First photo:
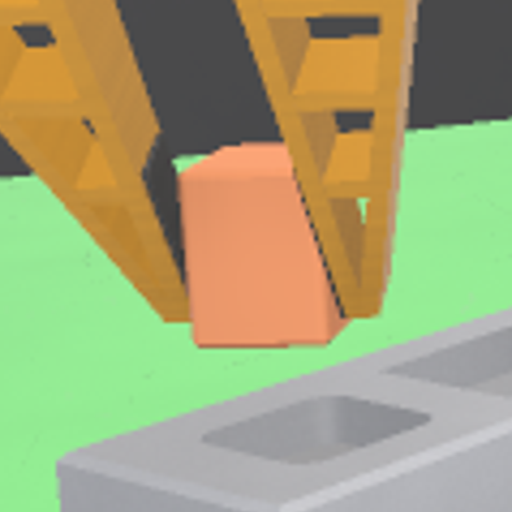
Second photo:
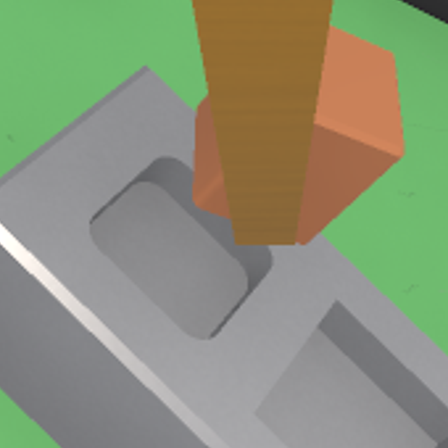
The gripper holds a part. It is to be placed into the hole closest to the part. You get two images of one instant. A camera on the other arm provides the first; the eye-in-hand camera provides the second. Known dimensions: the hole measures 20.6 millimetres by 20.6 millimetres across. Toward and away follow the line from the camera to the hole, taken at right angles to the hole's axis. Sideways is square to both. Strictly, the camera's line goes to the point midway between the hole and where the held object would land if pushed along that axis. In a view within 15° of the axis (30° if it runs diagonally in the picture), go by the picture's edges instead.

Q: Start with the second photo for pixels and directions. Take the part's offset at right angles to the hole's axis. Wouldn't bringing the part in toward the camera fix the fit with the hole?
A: Yes
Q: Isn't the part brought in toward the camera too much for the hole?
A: No
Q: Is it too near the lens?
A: No
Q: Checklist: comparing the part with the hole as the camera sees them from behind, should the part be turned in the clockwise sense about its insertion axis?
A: Yes
